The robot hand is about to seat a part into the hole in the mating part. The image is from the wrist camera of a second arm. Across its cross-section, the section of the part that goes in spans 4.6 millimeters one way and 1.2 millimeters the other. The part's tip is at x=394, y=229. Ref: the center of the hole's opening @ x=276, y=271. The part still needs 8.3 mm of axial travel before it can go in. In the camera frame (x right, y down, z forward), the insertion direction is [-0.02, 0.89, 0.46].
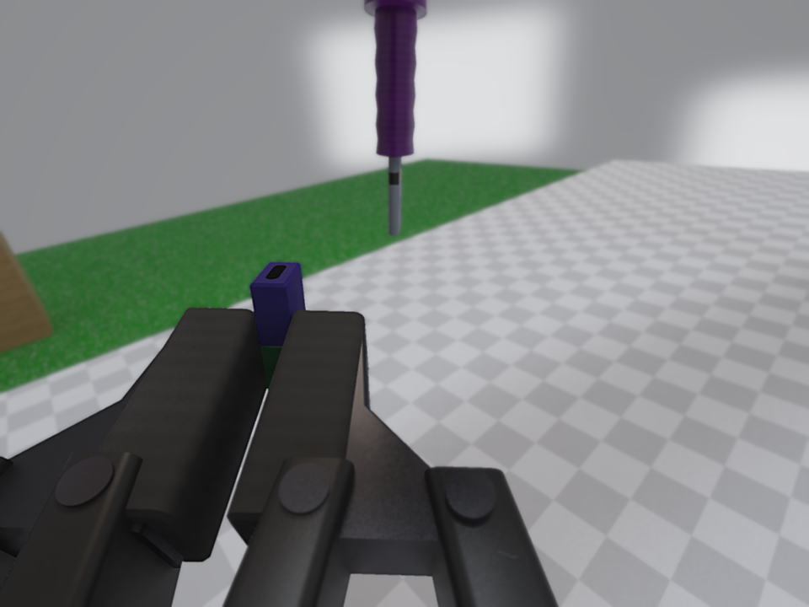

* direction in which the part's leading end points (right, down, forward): [-0.02, 0.89, 0.46]
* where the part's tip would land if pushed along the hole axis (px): x=394, y=291
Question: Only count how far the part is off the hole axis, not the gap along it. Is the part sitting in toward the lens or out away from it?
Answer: in
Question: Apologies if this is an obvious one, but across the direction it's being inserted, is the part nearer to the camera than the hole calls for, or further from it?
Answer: nearer
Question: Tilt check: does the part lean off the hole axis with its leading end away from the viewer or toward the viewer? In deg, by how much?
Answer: 0 deg
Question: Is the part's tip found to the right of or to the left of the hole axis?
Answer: right
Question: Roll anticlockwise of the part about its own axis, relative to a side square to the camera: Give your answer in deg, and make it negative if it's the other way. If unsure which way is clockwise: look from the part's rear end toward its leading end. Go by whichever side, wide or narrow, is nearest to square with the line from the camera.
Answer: -5
